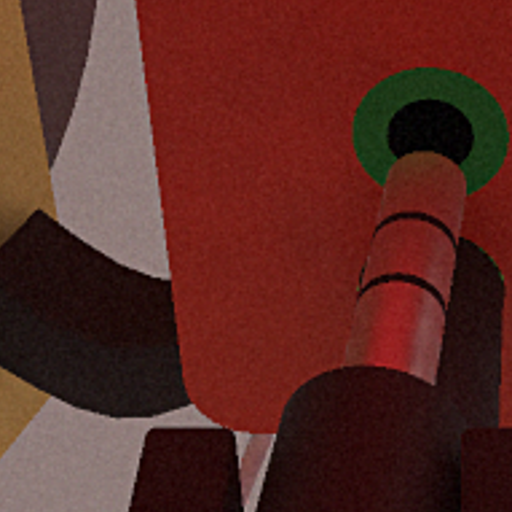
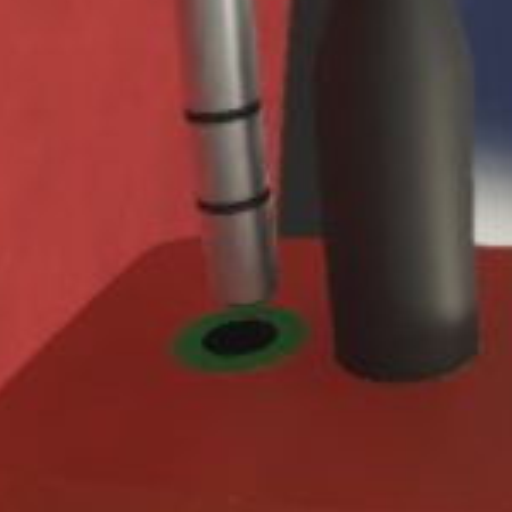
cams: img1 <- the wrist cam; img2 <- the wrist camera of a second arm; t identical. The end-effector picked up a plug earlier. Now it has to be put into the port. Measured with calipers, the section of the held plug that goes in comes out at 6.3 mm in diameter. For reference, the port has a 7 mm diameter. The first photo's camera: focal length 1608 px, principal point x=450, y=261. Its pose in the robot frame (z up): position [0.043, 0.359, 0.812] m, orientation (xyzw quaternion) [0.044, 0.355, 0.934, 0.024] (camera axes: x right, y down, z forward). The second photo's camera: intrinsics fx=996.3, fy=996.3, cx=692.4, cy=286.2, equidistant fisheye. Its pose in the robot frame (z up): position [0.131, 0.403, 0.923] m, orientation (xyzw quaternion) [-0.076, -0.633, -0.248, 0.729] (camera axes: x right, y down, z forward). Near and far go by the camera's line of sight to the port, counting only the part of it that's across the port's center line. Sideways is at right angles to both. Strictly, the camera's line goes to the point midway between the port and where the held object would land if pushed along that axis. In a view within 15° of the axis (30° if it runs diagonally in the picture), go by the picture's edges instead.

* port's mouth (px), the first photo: x=430, y=136
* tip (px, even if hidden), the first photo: x=427, y=179
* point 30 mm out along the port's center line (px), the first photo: x=403, y=381
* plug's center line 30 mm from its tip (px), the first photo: x=375, y=440
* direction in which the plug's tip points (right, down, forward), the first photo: [0.10, -0.59, 0.80]
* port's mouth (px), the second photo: x=239, y=337
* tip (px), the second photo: x=247, y=295
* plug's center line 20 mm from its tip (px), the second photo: x=218, y=69
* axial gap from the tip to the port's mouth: 4.1 mm
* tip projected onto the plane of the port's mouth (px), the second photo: x=254, y=338
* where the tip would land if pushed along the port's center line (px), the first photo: x=430, y=151
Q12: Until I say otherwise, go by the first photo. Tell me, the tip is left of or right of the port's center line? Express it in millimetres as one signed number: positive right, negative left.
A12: 0.2
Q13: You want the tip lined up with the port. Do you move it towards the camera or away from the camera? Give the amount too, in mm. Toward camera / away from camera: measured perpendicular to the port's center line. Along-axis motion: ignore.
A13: towards, 1.4 mm
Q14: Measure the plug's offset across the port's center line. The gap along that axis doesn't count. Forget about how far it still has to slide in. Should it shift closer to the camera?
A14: Yes
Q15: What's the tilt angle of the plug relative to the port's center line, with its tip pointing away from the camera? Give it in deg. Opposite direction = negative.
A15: -0.6
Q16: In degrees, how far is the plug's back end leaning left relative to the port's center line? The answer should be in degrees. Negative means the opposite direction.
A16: 3.0
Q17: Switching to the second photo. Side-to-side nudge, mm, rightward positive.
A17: -1.3 mm
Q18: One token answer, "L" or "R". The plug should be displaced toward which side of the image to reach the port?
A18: L
